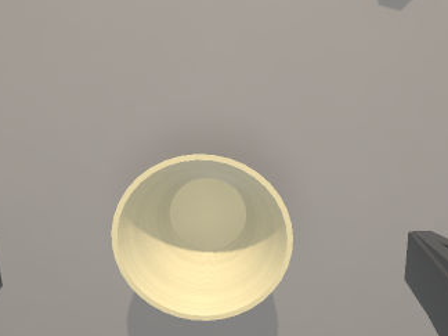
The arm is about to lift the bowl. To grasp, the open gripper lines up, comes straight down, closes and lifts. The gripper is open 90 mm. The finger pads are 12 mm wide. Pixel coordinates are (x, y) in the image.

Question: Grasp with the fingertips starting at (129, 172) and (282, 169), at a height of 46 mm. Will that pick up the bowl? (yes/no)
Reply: no
